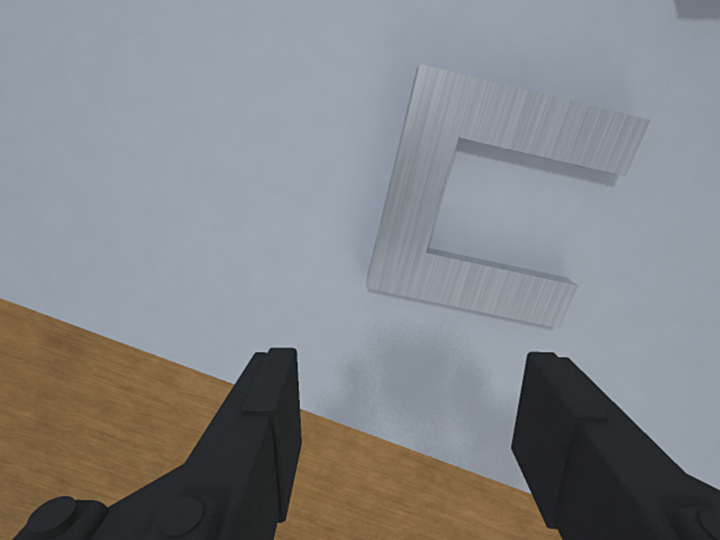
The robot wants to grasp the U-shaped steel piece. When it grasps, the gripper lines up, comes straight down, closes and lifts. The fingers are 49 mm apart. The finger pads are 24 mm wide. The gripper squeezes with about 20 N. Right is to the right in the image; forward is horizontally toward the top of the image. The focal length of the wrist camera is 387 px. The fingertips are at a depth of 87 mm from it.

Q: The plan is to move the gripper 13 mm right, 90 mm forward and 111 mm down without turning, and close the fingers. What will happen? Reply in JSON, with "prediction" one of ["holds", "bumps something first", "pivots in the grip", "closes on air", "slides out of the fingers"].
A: {"prediction": "bumps something first"}

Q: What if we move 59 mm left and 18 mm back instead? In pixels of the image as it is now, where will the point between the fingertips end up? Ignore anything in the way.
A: (162, 457)

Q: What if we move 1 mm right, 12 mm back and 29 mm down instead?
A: (399, 371)

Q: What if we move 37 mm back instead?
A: (402, 521)

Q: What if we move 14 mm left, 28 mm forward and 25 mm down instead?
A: (348, 248)
